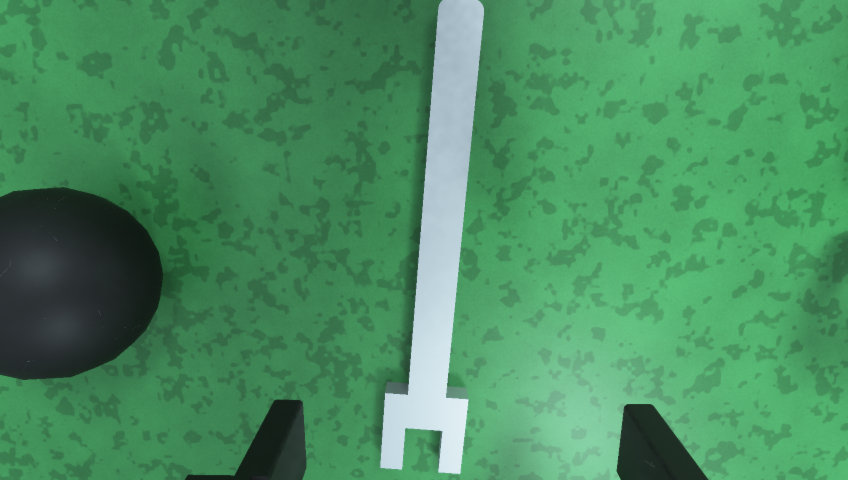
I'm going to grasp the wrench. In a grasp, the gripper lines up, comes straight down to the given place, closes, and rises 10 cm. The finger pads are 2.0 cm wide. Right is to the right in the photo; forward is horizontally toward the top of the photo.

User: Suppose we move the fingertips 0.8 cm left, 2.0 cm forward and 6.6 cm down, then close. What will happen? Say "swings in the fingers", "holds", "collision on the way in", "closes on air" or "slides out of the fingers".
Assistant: holds

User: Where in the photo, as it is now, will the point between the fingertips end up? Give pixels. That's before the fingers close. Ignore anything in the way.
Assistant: [432, 291]

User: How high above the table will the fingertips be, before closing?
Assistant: 0.6 cm
